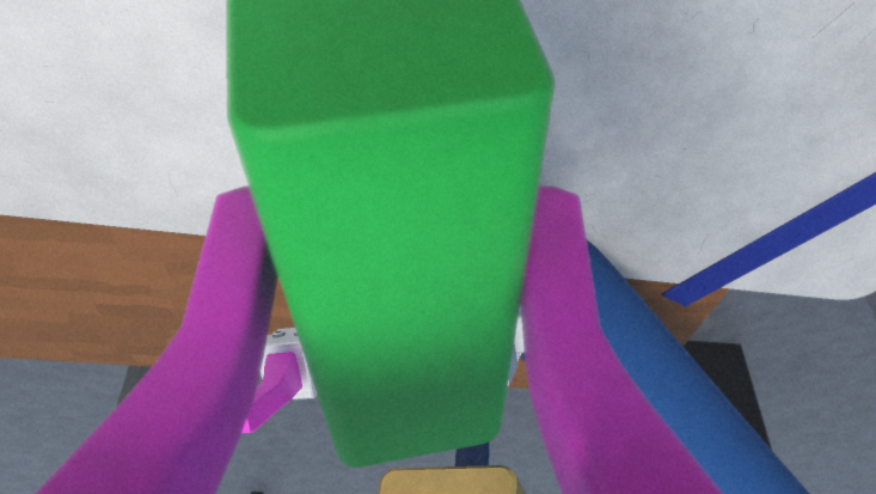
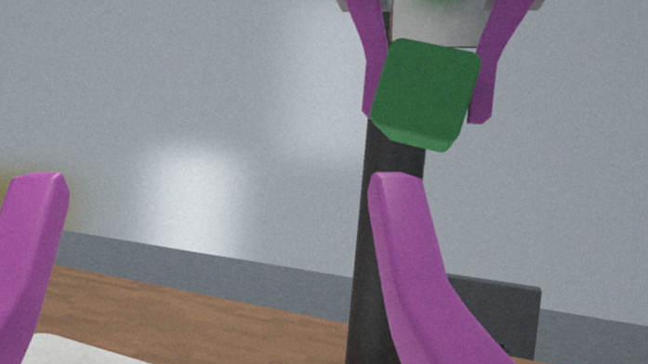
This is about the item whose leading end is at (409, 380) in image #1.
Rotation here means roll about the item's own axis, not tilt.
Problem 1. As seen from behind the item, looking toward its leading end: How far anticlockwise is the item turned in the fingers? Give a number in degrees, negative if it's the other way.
11

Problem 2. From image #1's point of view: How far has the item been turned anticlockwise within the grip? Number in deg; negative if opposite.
11

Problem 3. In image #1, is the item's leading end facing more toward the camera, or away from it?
away
